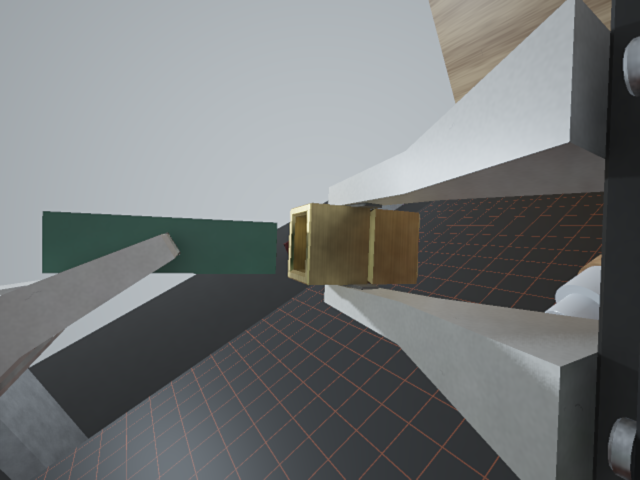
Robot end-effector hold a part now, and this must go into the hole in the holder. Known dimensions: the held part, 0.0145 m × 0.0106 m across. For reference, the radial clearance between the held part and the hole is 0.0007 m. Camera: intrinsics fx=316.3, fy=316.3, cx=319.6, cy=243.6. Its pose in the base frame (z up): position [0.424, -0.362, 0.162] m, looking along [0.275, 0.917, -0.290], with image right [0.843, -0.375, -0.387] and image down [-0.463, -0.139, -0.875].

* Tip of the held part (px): (273, 247)
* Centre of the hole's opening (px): (298, 243)
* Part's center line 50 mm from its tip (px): (74, 241)
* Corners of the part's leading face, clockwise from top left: (272, 222), (277, 222), (275, 273), (270, 269)
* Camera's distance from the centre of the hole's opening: 9.0 cm
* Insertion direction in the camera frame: [0.92, 0.04, 0.38]
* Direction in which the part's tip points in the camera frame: [0.96, 0.03, 0.29]
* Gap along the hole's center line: 5.2 mm
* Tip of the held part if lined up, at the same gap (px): (280, 242)
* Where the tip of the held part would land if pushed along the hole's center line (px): (290, 247)

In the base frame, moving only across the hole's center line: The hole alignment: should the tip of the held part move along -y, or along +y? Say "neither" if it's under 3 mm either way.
-y

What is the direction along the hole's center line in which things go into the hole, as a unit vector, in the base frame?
[0.87, 0.00, -0.50]

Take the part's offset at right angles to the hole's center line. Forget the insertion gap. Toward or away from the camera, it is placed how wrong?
Too far away from the camera

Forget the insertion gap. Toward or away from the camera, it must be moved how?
Toward the camera

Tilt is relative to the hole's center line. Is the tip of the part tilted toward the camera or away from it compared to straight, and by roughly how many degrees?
Toward the camera, 5.9°

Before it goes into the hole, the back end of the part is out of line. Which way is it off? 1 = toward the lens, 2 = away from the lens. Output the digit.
2

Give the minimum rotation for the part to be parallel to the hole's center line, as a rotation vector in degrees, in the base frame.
[3, 1, 5]

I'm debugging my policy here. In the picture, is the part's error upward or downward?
Downward

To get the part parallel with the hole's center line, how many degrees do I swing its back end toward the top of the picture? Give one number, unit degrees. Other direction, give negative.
0.5

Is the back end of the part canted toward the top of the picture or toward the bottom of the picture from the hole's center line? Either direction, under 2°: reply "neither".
neither
